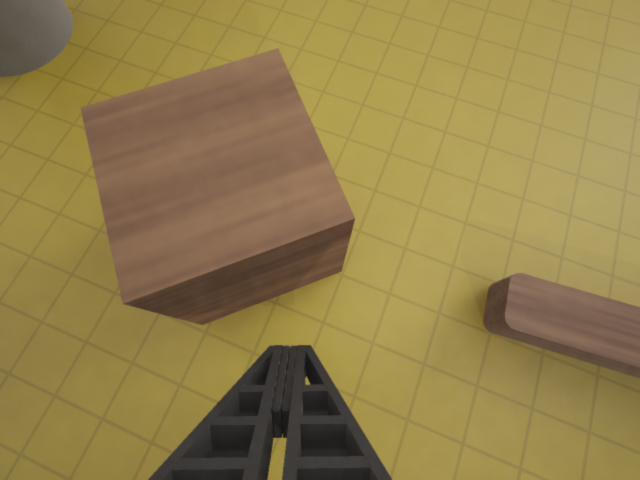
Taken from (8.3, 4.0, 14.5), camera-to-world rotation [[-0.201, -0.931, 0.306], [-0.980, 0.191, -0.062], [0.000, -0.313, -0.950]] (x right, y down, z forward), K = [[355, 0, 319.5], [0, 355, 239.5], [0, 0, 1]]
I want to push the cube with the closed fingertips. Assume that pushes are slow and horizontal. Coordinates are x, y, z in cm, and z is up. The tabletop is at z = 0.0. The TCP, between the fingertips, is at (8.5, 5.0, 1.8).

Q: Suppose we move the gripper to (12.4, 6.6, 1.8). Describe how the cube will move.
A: It slides, and turns clockwise by about 20° (seen from above).

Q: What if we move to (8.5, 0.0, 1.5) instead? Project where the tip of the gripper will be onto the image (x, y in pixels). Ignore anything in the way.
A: (428, 327)
